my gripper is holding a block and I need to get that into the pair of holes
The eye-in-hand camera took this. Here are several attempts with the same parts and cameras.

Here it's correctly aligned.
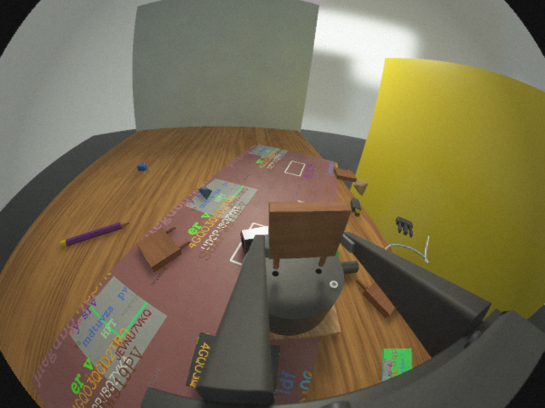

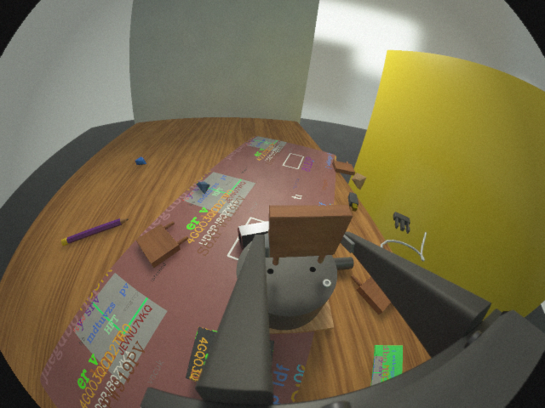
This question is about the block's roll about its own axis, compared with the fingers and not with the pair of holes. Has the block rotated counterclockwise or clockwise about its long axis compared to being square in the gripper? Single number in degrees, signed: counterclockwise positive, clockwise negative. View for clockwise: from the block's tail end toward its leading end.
0
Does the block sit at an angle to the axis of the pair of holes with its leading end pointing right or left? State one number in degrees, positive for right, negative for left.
-1
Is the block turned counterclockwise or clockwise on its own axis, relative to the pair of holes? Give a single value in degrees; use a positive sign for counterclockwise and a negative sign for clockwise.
0
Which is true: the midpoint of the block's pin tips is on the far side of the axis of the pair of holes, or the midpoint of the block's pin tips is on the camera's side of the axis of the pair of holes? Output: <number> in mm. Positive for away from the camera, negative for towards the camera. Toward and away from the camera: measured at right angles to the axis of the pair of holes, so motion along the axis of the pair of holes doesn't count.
1.3
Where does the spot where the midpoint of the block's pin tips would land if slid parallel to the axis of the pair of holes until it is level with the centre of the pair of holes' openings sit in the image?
(296, 270)
